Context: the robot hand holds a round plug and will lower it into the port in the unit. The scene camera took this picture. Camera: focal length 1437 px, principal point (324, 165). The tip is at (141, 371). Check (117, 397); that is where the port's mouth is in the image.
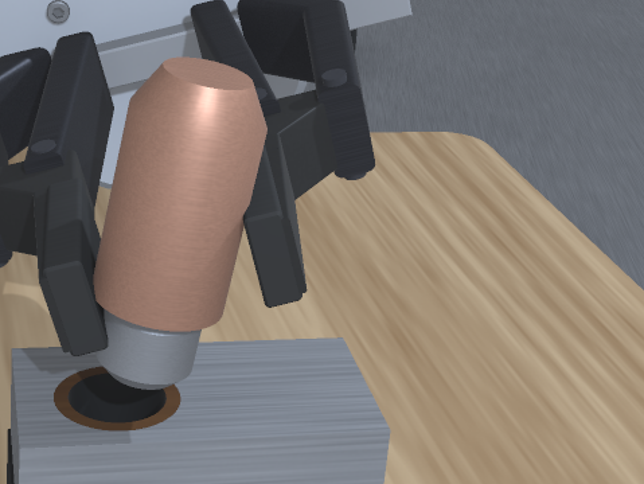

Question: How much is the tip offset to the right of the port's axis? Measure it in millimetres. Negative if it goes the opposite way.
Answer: 3.8

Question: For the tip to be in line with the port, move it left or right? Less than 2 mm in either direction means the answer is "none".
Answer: Left

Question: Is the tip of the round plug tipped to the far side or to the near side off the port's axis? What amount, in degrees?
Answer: 0°

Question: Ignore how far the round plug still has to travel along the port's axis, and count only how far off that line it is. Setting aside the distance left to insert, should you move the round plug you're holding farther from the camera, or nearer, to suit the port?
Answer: Farther

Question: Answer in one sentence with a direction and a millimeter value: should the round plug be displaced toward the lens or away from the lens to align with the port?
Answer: It should be displaced 5.5 mm away from the lens.

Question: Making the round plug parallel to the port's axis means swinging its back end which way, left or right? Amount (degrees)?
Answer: Left, 9°

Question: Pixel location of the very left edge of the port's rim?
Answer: (68, 395)

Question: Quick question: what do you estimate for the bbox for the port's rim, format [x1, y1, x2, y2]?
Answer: [68, 372, 166, 423]

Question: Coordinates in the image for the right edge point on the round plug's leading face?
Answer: (175, 377)

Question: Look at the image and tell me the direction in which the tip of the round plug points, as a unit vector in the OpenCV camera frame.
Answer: [-0.24, 0.91, 0.33]

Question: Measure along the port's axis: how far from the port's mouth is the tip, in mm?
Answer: 8.3 mm

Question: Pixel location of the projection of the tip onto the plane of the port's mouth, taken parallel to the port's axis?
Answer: (139, 414)

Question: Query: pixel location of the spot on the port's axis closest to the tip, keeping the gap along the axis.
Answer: (119, 355)

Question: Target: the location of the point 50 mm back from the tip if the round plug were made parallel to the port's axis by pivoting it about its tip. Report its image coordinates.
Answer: (156, 91)
